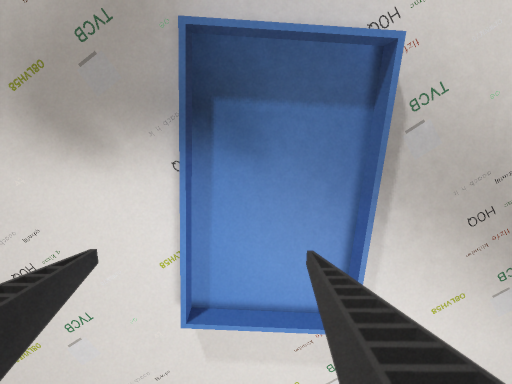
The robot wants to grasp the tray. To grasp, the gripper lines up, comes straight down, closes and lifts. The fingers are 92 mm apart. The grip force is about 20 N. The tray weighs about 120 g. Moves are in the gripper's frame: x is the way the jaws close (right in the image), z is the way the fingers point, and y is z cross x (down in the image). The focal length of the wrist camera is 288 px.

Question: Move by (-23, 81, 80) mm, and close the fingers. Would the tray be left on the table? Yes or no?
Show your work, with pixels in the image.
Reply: Open fingertips: (135, 302) and (253, 302)
Their height above the table: 7 mm
Way in: clear.
The fingers overlap it by 15 mm from their tips.
Width at the pads: 4 mm
Once gripped, the pads press on it head-on.
Weight: about 120 g
Center of mass: (277, 192), 112 mm horizontally from the middle of where it's gripped
The pads can hold that.
Answer: No

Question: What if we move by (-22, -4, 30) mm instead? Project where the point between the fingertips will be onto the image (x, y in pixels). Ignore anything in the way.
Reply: (171, 223)

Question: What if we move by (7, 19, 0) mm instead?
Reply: (218, 294)
